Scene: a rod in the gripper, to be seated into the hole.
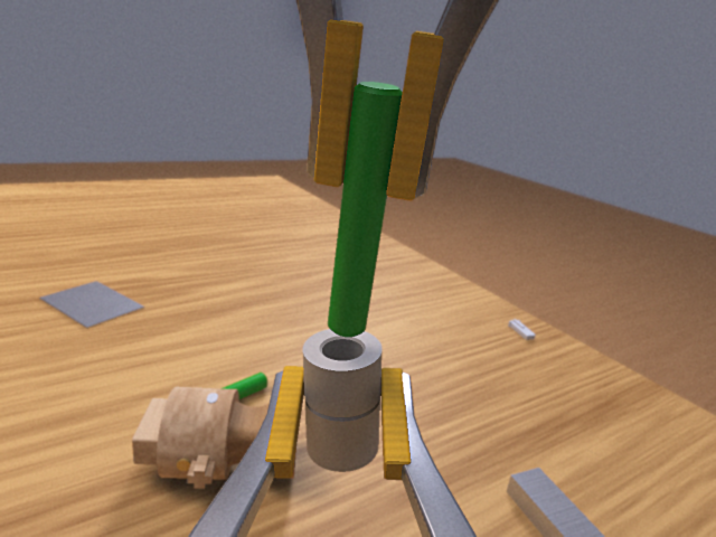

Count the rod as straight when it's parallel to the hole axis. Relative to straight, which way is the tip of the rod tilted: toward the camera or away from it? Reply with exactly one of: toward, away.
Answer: away
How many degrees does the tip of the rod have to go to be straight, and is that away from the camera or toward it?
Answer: 5.2°, toward the camera
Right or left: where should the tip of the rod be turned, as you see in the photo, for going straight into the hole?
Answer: right
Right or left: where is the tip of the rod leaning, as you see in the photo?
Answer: left
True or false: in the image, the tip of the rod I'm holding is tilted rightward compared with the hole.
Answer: False
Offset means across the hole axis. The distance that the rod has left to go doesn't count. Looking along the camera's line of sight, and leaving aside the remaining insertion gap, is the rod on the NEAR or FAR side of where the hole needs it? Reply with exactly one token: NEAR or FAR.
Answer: NEAR
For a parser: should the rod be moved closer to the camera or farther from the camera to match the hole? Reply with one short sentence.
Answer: It should be moved farther from the camera.
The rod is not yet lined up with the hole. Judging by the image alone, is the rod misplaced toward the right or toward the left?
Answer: Toward the right
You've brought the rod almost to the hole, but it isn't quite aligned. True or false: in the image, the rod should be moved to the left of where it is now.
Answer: True
